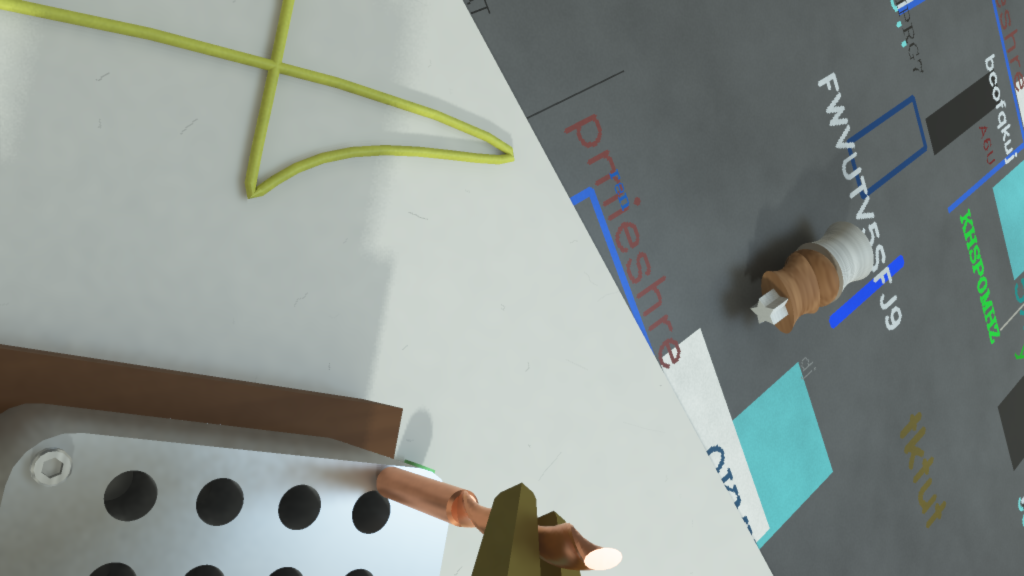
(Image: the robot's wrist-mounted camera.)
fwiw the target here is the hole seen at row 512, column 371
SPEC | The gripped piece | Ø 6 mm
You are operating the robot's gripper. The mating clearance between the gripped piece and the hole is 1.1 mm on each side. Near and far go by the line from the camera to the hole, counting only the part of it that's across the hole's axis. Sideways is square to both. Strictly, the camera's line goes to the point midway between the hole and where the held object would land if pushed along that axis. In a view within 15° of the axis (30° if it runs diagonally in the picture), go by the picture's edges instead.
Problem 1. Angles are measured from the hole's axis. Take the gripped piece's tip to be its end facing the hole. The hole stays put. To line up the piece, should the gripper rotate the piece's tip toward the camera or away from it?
Rotate the tip 5.5° toward the camera.
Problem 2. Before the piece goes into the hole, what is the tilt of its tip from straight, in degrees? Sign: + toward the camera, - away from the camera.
-5.5°
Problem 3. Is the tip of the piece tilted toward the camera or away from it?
away
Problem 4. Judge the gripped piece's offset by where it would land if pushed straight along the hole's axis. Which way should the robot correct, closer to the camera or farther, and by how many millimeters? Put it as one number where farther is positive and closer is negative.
-0.7 mm
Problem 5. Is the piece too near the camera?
No
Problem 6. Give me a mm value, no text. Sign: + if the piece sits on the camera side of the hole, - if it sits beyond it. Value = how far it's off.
-0.7
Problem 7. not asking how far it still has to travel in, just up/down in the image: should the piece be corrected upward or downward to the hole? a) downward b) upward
a
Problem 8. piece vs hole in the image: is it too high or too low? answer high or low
high
